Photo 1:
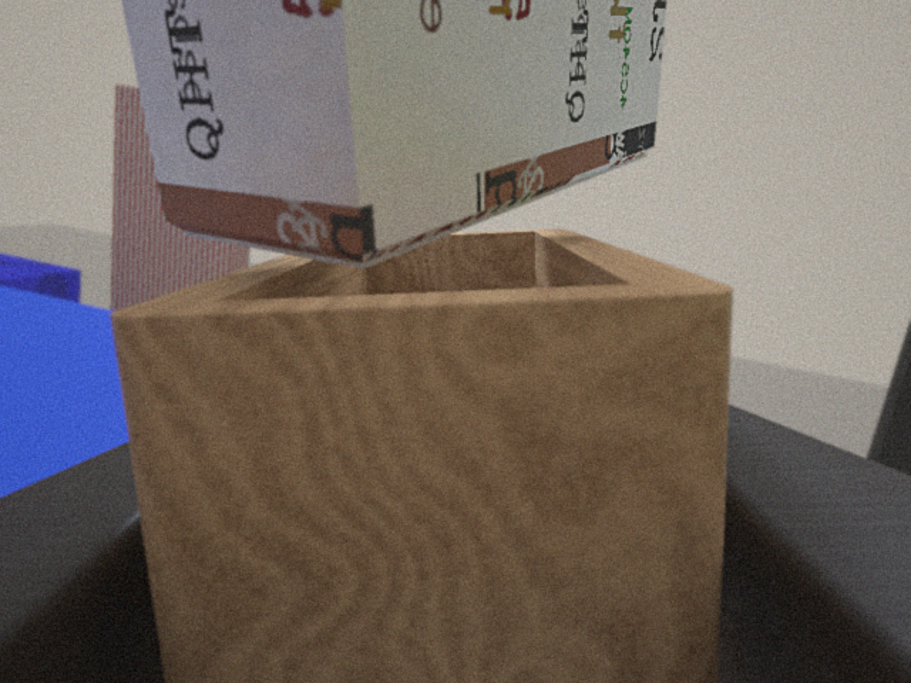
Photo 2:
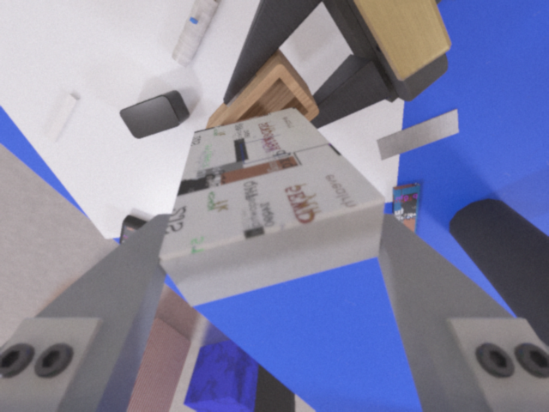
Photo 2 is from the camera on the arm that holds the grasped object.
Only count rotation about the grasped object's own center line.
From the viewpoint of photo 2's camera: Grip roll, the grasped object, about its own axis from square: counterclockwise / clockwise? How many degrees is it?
Counterclockwise, 11°
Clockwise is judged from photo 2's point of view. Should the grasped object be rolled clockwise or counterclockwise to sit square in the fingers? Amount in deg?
Clockwise, 11°
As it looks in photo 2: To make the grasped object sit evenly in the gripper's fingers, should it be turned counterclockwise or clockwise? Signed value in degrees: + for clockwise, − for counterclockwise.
11
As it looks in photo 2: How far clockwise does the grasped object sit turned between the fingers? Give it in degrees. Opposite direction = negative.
-11
